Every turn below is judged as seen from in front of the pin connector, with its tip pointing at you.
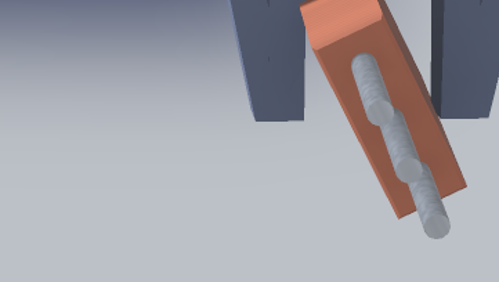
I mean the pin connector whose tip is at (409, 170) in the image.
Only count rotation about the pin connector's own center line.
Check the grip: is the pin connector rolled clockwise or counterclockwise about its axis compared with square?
Counterclockwise
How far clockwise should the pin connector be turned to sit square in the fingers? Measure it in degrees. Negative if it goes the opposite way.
27
